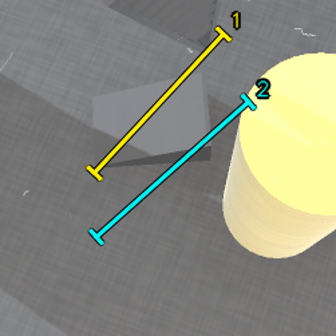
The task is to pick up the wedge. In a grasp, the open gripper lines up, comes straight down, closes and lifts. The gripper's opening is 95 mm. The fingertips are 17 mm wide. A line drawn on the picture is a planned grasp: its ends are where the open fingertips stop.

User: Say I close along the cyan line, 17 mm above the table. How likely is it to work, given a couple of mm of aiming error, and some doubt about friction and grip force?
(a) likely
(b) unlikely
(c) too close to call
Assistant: b
